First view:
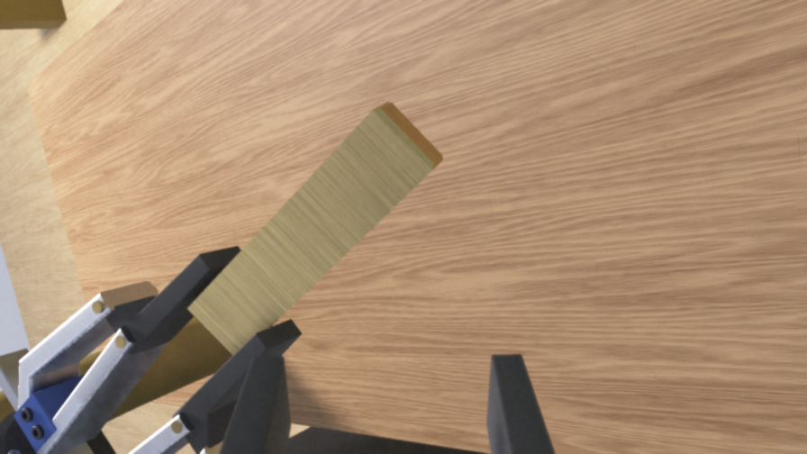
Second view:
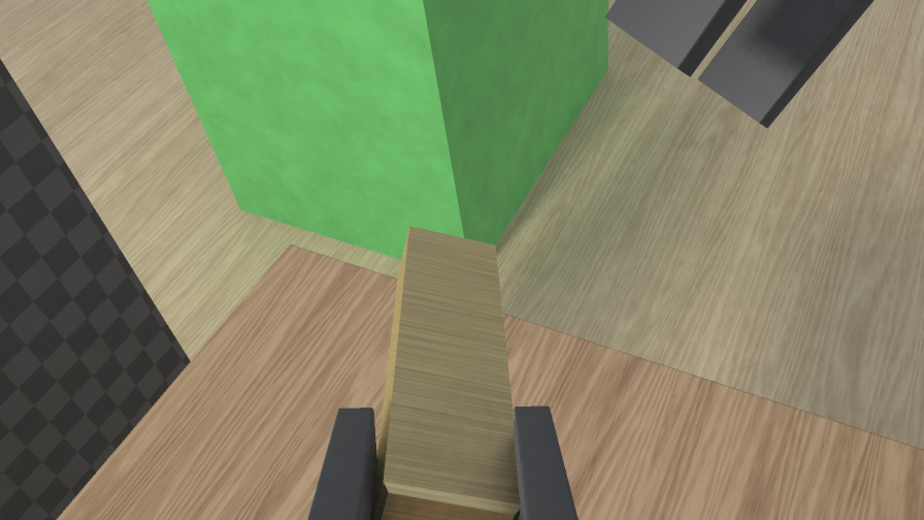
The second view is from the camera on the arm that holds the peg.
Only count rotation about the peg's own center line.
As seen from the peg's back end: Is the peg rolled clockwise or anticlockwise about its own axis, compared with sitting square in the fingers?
clockwise
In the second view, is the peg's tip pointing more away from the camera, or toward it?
away
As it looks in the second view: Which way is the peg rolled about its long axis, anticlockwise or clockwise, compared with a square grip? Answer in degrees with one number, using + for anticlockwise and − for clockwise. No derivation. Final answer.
-14.2
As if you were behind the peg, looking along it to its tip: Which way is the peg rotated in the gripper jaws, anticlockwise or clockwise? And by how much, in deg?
clockwise, 14.2°
